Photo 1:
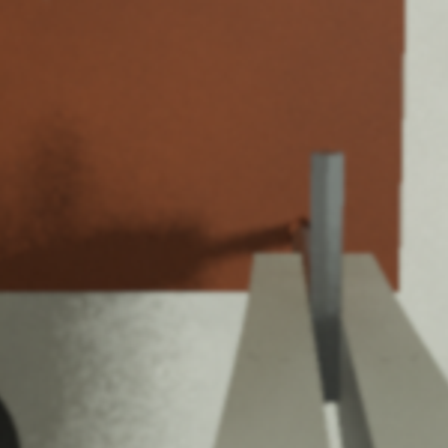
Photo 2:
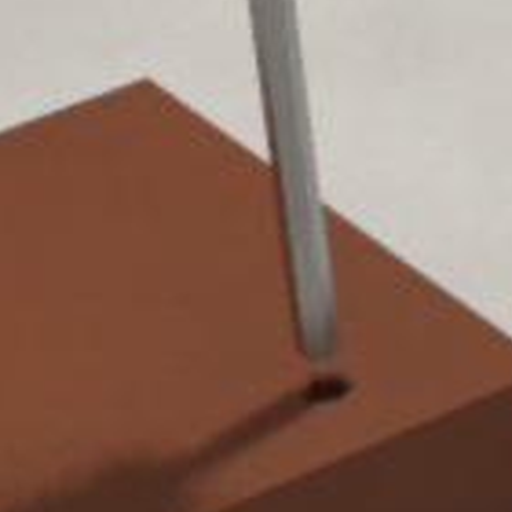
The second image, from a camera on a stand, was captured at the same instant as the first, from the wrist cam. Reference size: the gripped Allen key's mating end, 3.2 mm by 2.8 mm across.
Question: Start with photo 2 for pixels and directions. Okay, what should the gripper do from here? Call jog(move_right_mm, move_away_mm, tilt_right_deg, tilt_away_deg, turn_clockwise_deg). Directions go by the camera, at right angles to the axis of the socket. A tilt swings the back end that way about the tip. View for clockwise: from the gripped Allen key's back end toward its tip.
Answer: jog(0.1, 0.0, 0, 0, 0)
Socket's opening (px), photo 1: (301, 232)
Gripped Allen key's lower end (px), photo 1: (302, 236)
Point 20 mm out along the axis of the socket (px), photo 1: (307, 267)
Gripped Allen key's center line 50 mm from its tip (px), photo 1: (319, 348)
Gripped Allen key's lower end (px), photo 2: (318, 350)
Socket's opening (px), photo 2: (324, 387)
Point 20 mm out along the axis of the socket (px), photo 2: (292, 142)
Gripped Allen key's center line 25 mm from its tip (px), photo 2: (276, 39)
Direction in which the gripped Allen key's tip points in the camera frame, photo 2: [0.08, 0.89, 0.45]
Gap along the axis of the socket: 0.31 cm
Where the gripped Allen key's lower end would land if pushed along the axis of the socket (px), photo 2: (322, 387)
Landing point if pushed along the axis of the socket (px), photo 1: (301, 231)
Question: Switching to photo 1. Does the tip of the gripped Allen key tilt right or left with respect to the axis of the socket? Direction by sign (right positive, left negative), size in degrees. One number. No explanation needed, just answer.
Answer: 0
